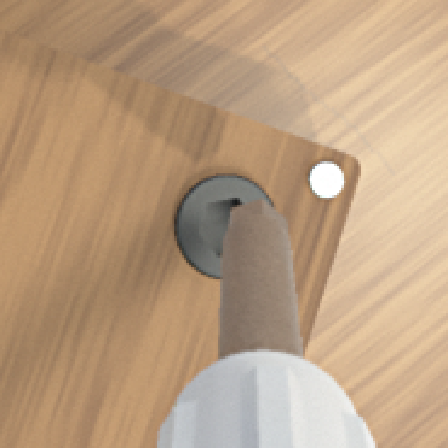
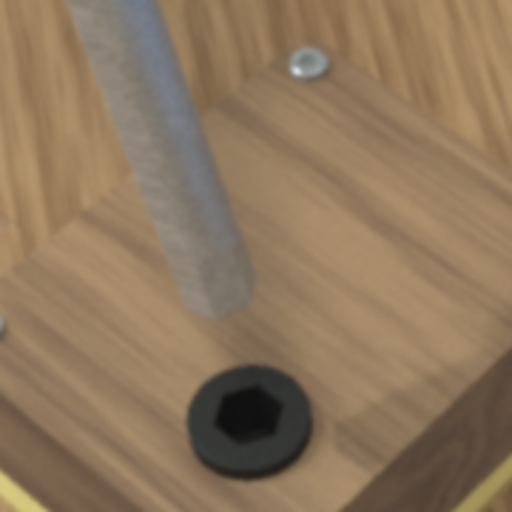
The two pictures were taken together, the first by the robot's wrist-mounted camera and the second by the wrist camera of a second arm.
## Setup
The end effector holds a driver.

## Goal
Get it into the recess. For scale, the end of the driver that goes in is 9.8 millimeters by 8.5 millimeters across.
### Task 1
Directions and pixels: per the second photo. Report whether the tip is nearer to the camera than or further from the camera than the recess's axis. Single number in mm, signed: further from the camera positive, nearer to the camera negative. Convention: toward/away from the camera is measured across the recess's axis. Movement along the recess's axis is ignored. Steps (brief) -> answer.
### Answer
Tip at (223, 297), recess at (248, 414)
Gap along the axis ≈ 29.2 mm
Pushed straight in, it lands at (243, 419)
Its miss has a component of 4.2 px nearer to the camera
Scale that way ≈ 6.08 px/mm
Offset = 4.2 / 6.08 = 0.7 mm
Answer: -0.7
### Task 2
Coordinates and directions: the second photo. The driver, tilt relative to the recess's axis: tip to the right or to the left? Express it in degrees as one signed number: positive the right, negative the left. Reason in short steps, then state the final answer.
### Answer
Tip at (223, 297)
30 mm back along its center line: (154, 112)
If it were straight, that would be at (199, 146)
The difference has a component of 39.5 px to the left
At about 8.68 px/mm, that's 39.5 / 8.68 = 4.6 mm
Its back end leans asin(4.6 / 30) = 9° that way, so its tip points to the right
Answer: +9
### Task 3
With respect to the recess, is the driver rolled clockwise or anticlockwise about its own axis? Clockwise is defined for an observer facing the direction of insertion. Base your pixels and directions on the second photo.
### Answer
anticlockwise
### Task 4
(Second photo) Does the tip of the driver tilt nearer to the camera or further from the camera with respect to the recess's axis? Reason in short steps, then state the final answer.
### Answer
If it were straight, the driver would be seen about 36° from end-on
It's seen about 51° from end-on
Its back end leans 51 - 36 = 15° further from the camera, so its tip points nearer to the camera
Answer: nearer
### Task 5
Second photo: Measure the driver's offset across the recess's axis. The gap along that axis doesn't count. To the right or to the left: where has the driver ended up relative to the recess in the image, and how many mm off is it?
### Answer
To the left, 0.8 mm
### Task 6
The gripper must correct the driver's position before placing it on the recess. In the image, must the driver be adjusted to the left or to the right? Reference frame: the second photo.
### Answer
To the right
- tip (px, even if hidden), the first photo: (255, 229)
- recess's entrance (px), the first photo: (227, 226)
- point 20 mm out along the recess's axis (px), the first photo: (241, 226)
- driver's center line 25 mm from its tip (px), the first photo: (257, 279)
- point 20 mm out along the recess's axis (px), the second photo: (235, 333)
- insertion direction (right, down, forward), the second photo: [-0.01, 0.59, 0.81]
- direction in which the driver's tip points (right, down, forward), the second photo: [0.18, 0.73, 0.66]
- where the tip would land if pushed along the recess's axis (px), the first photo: (233, 228)
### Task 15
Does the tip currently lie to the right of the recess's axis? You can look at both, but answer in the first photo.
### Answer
yes
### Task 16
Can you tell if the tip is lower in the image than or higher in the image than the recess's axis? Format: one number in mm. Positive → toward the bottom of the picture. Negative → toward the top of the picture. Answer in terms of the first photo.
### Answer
+0.3
